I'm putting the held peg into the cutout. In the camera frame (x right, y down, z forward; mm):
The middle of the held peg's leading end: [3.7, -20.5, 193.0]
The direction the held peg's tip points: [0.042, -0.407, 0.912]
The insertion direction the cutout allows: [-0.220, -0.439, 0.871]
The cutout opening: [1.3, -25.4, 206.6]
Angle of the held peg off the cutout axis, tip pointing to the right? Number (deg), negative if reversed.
15
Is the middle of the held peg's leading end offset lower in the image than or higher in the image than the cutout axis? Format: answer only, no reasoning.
higher
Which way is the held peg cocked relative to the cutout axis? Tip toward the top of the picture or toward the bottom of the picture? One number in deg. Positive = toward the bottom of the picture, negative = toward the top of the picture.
3
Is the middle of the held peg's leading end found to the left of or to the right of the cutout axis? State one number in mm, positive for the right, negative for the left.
-1
